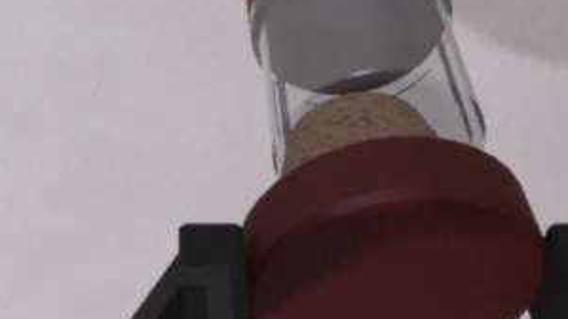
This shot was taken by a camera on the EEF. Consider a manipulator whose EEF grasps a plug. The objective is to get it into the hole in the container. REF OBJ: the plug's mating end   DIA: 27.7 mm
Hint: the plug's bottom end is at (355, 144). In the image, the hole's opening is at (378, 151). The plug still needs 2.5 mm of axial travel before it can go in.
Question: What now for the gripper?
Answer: Swing the plug's tail end 3° to the left, pivoting on its leading end. Move the plug 3.1 mm to the right and 4.8 mm away from the viewer. Then slide it straight in.
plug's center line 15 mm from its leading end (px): (376, 221)
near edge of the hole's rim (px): (364, 83)
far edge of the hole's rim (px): (390, 210)
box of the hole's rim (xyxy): [286, 81, 471, 212]
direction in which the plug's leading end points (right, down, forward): [-0.05, -0.67, 0.74]
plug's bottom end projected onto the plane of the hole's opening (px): (353, 133)
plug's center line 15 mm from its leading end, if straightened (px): (370, 220)
